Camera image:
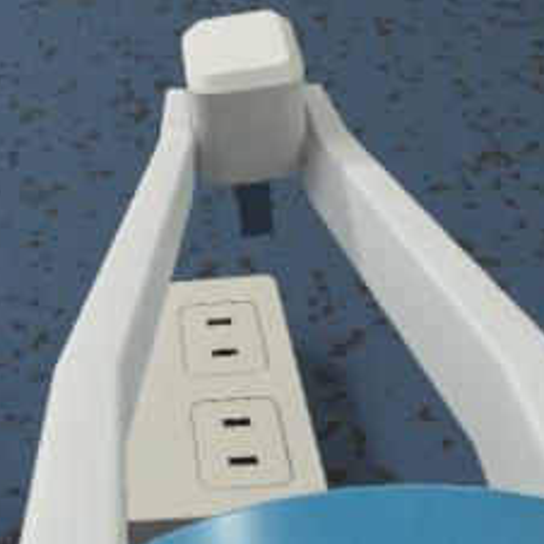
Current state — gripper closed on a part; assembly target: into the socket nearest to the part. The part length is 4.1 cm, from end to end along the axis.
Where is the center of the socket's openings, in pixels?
[239, 441]

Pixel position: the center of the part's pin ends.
[253, 214]

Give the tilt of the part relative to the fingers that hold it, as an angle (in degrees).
87°

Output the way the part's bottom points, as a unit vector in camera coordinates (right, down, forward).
[0.19, 0.74, 0.64]

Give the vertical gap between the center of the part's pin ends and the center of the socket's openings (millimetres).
81.3 mm

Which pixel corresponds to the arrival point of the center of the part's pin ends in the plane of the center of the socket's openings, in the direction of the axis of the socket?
[249, 461]

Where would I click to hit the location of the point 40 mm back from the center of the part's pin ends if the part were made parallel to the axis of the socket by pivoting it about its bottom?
[256, 39]

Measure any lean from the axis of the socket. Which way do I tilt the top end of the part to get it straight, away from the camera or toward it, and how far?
Away from the camera, 3 degrees

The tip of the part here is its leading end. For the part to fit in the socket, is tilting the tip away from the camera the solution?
No

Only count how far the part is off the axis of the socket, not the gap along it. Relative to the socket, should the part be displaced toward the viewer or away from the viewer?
Away from the viewer

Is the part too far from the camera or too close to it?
Too close to the camera, by 6.4 mm.

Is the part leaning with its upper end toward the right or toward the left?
Its upper end is leaning toward the left.

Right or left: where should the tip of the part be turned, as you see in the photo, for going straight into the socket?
left

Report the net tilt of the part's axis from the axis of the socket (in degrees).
5°
